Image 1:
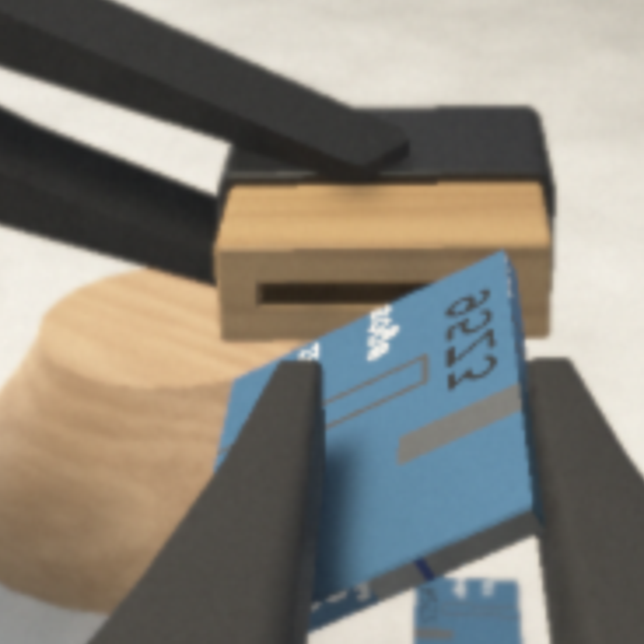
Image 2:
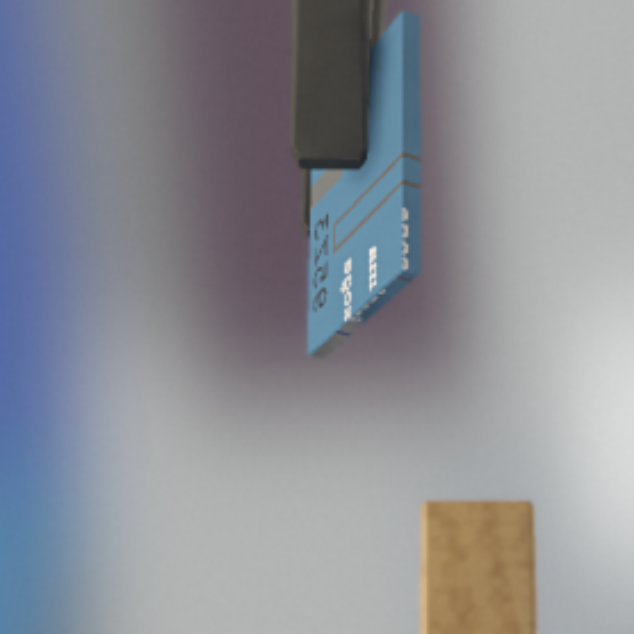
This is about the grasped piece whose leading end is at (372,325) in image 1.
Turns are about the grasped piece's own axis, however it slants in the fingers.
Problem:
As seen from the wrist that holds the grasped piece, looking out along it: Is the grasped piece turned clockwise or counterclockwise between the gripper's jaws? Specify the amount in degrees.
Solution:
28° counterclockwise

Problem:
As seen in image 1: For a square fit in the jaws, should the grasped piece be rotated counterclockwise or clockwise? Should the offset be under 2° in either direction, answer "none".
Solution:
Clockwise
